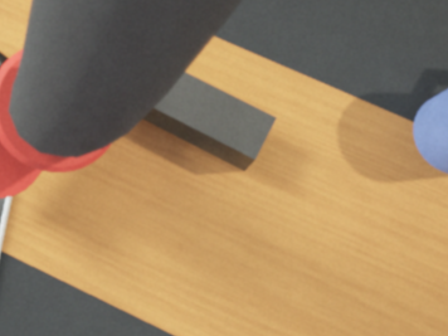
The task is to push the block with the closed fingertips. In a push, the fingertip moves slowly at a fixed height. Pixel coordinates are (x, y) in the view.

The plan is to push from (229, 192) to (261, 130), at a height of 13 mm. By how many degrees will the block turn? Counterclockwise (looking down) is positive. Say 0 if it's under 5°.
29
